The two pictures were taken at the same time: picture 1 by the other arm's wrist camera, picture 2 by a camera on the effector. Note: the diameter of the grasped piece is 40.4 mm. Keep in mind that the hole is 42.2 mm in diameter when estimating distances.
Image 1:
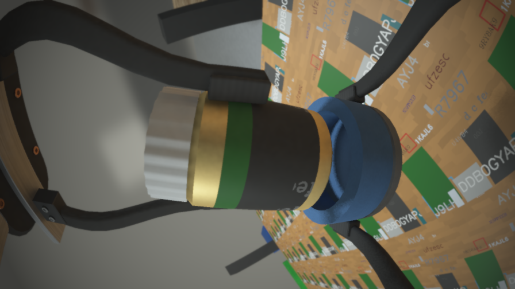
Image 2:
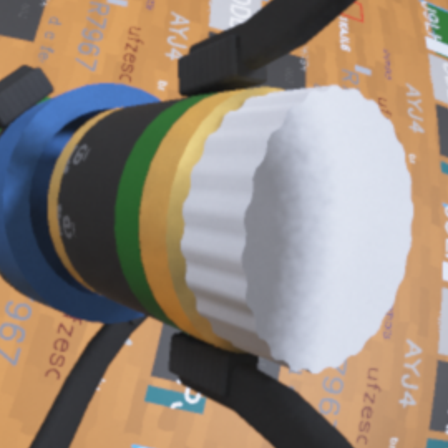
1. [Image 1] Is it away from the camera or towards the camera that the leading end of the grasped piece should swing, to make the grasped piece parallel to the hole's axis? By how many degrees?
towards, 2 degrees

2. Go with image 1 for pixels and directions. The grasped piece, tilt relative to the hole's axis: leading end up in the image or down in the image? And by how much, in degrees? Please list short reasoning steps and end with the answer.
Leading end at (304, 160)
50 mm back along its center line: (175, 144)
If it were straight, that would be at (175, 153)
The difference has a component of 9.0 px up in the image
At about 2.85 px/mm, that's 9.0 / 2.85 = 3.2 mm
Its tail end leans asin(3.2 / 50) = 4° that way, so its leading end points down in the image
So: down, 4 degrees
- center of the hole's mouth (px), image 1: (318, 160)
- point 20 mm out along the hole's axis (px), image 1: (273, 158)
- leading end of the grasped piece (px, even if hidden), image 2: (131, 203)
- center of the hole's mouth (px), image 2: (117, 203)
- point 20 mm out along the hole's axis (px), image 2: (168, 203)
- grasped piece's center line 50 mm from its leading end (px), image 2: (311, 227)
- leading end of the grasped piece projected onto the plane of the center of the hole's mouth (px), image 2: (115, 203)
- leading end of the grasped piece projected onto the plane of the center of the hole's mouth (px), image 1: (318, 160)

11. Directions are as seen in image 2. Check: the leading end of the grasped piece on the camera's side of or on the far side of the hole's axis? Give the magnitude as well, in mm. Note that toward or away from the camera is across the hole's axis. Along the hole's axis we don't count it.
camera's side, 0.5 mm
